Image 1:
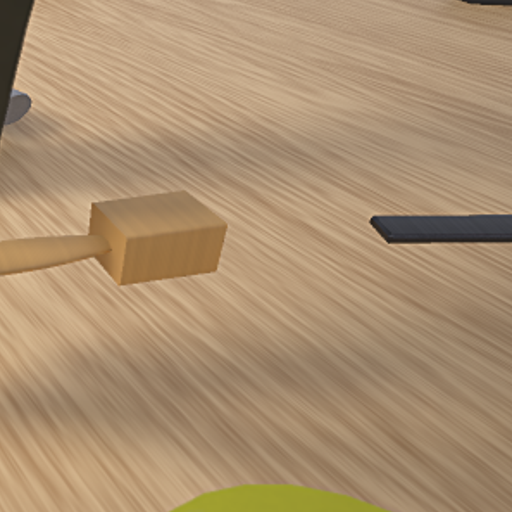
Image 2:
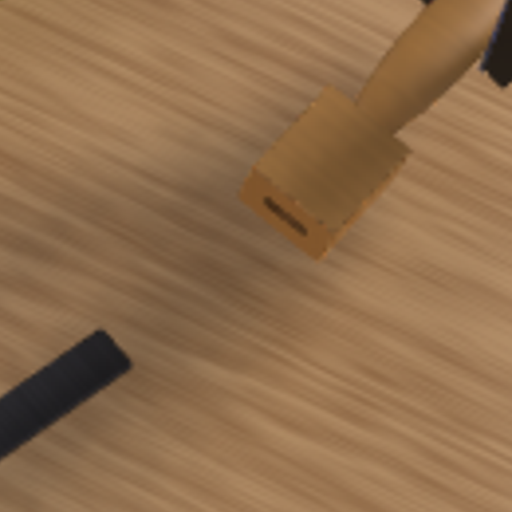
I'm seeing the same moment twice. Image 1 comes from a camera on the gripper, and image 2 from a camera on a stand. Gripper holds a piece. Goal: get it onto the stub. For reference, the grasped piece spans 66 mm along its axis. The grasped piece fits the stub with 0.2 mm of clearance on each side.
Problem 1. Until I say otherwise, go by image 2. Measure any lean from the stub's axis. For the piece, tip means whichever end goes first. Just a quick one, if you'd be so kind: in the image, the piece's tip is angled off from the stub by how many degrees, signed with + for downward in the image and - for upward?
+11°

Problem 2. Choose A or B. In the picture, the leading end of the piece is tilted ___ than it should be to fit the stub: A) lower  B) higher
A

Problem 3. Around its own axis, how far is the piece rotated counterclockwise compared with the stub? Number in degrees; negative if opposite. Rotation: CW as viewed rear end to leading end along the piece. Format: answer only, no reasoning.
5

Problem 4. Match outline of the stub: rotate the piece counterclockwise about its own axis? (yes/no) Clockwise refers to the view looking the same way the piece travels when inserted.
No

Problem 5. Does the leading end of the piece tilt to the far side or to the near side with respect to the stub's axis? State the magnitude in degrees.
Near side, 5 degrees

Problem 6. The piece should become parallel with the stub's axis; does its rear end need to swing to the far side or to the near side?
Near side

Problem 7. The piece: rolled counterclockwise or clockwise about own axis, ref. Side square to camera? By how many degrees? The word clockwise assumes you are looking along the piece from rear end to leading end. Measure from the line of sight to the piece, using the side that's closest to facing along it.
Clockwise, 7 degrees

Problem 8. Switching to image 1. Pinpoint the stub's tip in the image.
(378, 229)

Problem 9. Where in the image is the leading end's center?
(200, 229)

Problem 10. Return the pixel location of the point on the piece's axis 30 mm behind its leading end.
(22, 254)

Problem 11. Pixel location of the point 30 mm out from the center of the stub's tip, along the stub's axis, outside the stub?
(187, 229)

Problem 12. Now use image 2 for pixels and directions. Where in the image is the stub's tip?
(117, 347)

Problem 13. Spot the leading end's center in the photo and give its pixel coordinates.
(284, 216)

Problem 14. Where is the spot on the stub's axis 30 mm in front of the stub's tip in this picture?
(299, 220)

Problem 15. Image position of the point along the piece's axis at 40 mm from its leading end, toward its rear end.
(472, 10)

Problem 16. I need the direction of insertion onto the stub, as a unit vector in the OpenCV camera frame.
[-0.80, 0.57, -0.18]

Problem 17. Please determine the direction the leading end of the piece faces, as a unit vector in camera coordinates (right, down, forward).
[-0.65, 0.72, -0.24]

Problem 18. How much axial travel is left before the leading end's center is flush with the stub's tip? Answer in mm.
28.5 mm

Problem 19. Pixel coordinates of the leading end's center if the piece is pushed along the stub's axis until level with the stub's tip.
(111, 336)

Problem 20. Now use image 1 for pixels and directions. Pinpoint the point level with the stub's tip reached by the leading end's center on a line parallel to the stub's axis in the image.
(384, 229)

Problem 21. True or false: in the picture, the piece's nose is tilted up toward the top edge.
True

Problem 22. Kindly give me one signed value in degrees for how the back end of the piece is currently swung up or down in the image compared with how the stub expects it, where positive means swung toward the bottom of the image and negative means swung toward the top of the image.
+7°
